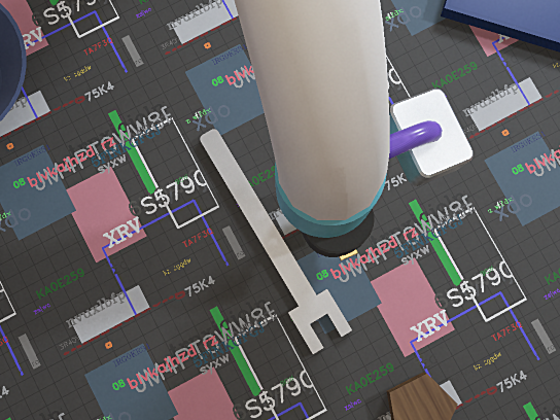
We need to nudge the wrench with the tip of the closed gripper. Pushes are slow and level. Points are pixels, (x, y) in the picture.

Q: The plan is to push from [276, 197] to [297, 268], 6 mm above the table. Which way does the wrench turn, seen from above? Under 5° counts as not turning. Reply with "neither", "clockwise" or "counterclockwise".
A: neither
